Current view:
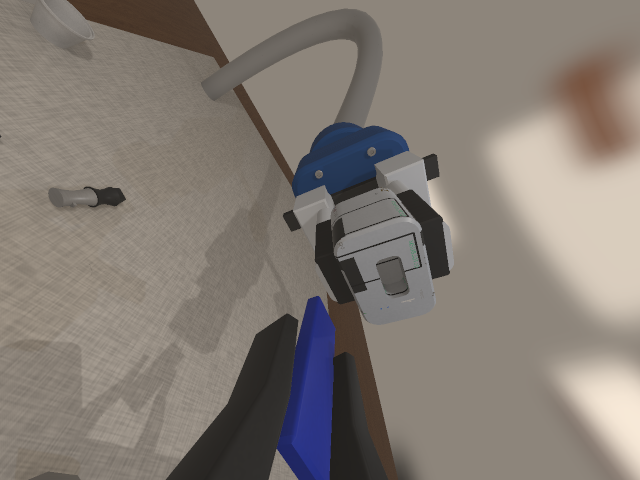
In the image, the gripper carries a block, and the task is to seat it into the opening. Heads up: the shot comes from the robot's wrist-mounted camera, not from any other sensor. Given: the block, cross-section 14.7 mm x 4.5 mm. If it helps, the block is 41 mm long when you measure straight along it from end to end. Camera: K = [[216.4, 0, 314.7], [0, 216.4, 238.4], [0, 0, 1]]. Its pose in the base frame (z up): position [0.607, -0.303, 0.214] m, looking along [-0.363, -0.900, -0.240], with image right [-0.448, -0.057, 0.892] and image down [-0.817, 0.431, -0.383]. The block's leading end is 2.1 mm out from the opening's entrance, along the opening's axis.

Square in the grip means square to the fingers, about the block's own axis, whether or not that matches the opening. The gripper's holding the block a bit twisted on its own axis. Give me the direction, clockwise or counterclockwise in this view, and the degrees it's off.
Clockwise, 20°
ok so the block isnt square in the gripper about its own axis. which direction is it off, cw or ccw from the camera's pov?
cw
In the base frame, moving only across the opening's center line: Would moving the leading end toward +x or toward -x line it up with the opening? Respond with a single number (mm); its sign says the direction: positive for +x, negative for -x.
2.7
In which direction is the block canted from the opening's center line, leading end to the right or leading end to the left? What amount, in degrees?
right, 2 degrees
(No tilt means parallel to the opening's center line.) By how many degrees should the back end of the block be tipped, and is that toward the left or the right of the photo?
2°, toward the right.
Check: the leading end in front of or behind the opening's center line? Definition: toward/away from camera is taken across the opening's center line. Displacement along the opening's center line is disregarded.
behind
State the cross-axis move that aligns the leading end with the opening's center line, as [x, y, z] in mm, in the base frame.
[2.7, 0.8, 26.5]
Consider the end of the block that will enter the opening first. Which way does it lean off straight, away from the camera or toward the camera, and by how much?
Away from the camera, 14°
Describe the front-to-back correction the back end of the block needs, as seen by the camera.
Leaning away from the camera
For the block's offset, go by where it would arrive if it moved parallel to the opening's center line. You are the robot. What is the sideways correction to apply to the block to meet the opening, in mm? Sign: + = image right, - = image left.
+25.1 mm
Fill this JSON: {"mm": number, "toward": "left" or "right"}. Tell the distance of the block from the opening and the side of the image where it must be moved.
{"mm": 25.1, "toward": "right"}
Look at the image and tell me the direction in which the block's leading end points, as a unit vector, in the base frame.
[-0.14, -0.99, 0.00]
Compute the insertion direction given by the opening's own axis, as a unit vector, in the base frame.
[0.11, -0.99, 0.02]
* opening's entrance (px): (393,278)
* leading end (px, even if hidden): (321,313)
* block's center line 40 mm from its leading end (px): (301,461)
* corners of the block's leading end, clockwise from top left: (310,299), (318,296), (333,326), (325,329)
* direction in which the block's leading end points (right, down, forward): [0.12, -0.32, 0.94]
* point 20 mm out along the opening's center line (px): (417,335)
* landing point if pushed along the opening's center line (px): (321,308)
